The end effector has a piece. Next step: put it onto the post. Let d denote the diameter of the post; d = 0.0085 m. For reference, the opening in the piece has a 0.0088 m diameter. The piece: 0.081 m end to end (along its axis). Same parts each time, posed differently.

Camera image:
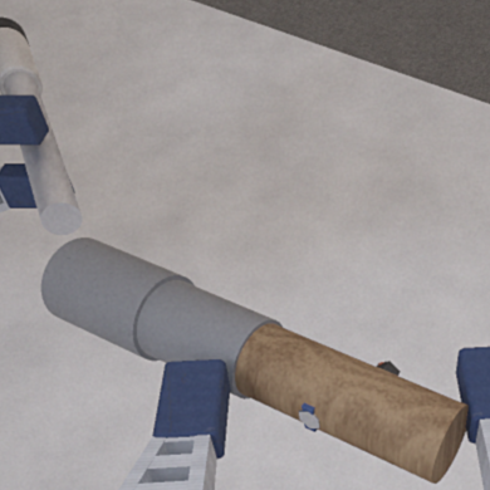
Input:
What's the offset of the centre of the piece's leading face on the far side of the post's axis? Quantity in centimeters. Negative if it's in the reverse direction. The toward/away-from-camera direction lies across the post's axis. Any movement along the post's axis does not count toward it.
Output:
-0.55
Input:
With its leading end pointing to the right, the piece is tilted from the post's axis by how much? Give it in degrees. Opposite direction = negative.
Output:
-34
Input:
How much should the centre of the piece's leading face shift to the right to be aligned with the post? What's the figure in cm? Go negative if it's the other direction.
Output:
0.05

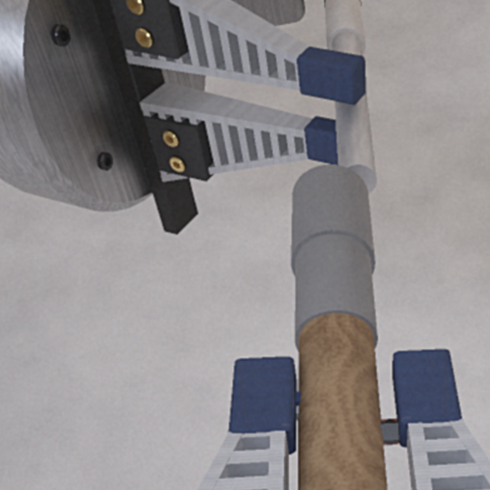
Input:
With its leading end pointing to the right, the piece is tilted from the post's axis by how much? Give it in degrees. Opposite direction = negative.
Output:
0
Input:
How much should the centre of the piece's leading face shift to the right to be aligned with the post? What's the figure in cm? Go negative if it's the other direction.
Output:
0.63
